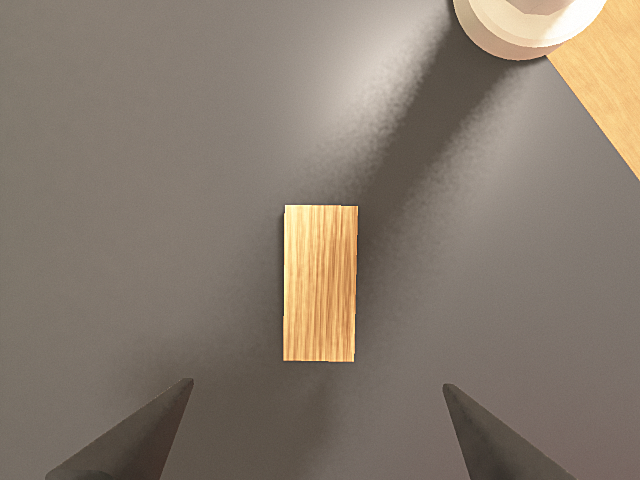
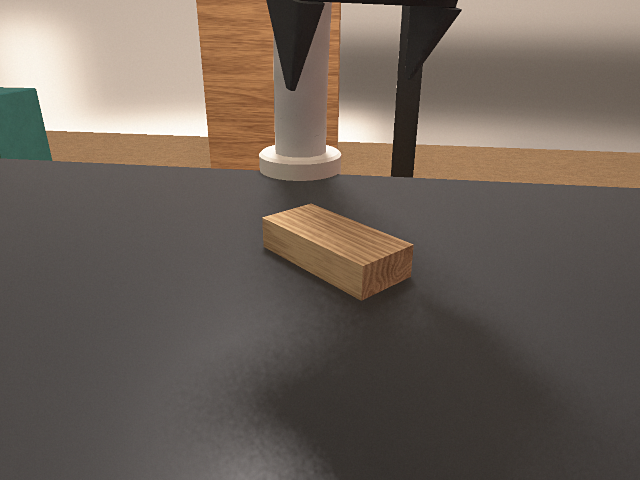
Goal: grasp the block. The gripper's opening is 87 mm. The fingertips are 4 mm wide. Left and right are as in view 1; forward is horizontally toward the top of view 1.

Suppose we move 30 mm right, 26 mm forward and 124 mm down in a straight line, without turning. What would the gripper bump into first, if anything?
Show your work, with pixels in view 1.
Path of the gripper's tip: [318, 384] to [362, 262]
Height above the table: 116 mm to -8 mm
After 99 mm, a finger hits the block at [284, 280].
Answer: The block
